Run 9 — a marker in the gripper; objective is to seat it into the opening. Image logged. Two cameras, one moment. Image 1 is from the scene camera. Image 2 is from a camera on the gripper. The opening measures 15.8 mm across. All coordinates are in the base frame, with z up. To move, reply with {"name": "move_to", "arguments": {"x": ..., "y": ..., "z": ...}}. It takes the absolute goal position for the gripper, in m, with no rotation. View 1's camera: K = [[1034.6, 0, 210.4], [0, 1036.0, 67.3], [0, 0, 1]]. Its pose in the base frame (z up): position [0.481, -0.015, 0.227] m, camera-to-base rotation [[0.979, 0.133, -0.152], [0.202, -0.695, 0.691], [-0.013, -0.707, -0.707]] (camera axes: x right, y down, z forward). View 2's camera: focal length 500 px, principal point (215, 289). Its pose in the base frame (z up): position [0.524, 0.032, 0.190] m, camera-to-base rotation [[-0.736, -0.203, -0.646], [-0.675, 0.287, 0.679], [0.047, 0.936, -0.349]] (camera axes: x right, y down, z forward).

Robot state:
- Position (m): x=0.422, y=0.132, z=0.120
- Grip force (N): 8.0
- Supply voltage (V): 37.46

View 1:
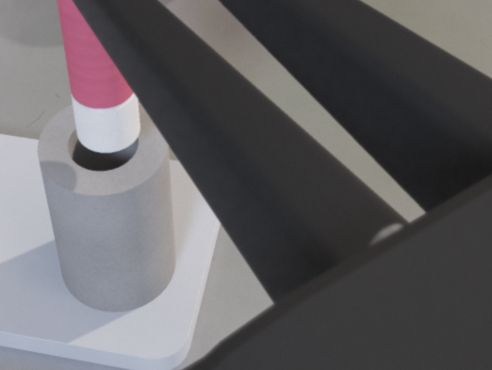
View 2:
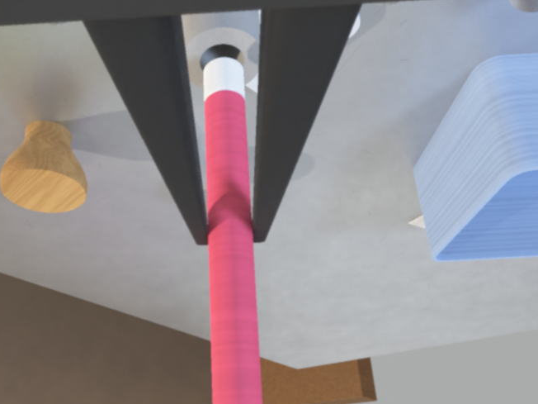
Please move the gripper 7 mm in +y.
{"name": "move_to", "arguments": {"x": 0.422, "y": 0.139, "z": 0.120}}
